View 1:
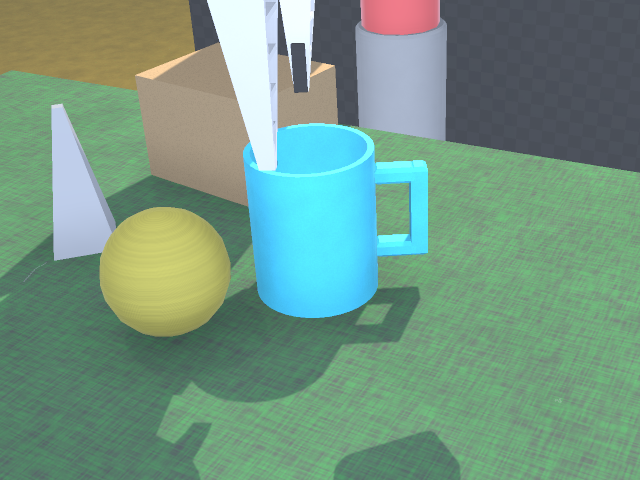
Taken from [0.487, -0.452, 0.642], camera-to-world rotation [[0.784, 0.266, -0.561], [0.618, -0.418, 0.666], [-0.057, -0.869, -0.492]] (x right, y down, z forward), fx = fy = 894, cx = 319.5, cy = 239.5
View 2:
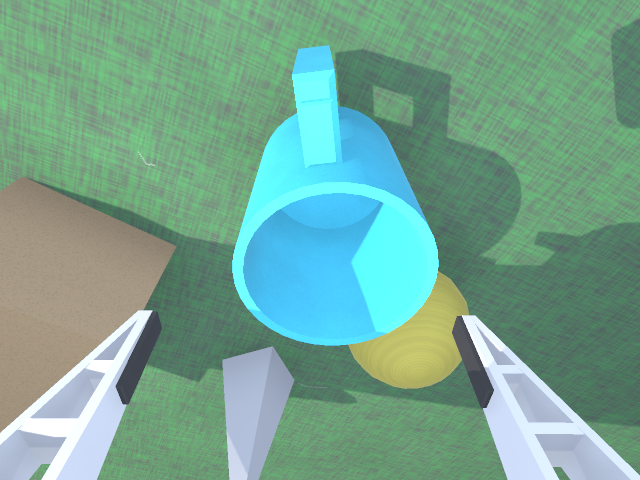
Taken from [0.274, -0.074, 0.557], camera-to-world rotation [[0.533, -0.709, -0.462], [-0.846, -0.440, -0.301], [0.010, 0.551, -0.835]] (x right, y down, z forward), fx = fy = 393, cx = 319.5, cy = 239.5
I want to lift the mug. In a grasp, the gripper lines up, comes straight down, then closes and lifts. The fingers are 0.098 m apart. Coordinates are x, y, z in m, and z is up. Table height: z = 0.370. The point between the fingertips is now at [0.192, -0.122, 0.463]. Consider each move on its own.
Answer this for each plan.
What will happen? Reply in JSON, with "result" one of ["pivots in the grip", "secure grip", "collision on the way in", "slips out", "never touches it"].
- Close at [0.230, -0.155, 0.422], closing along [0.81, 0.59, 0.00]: {"result": "collision on the way in"}
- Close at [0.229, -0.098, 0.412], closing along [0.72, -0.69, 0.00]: {"result": "secure grip"}
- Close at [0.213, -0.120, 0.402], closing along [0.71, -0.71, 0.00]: {"result": "secure grip"}
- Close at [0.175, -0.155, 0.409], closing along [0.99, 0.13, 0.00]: {"result": "collision on the way in"}
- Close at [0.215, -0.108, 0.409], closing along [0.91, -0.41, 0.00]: {"result": "secure grip"}
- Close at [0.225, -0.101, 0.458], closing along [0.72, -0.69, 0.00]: {"result": "never touches it"}
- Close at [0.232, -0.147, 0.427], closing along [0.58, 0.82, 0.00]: {"result": "slips out"}
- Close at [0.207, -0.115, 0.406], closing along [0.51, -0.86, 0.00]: {"result": "secure grip"}
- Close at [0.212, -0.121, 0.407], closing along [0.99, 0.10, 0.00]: {"result": "secure grip"}
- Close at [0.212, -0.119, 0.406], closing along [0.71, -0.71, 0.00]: {"result": "secure grip"}
